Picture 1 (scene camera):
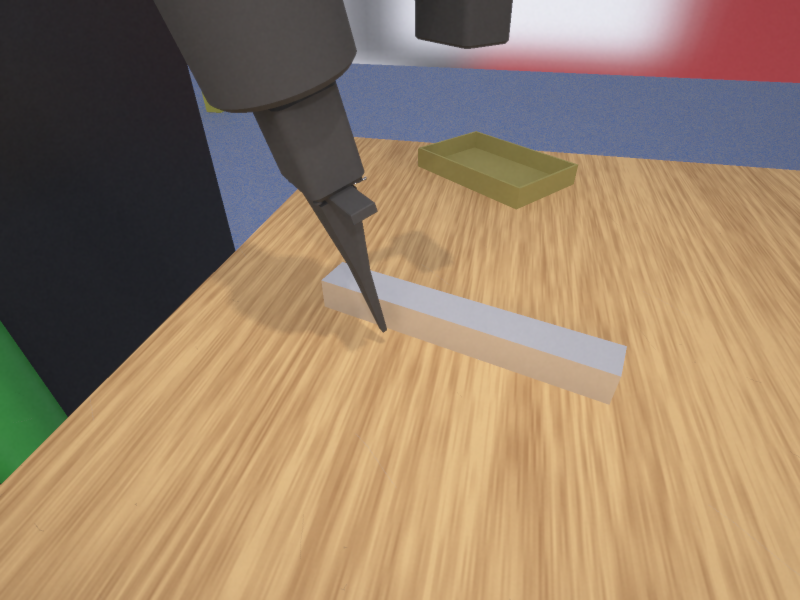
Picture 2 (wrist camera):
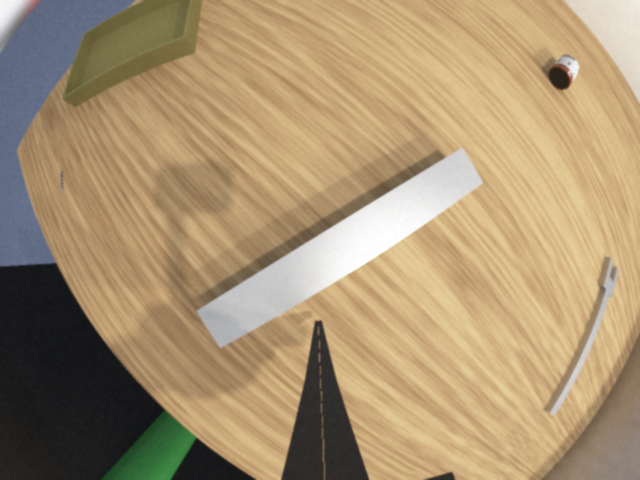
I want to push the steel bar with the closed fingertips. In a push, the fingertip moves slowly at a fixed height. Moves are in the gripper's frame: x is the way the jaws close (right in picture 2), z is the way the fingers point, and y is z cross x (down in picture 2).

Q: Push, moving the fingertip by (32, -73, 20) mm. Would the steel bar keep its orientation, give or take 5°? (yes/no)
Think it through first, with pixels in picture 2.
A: The push goes from (318, 322) to (361, 211).
In picture 2, it goes mostly up.
The center of mass is at (346, 244).
The push's line passes through the center of mass.
Pushing up, through the center of mass, slides it with almost no turn.
Answer: yes
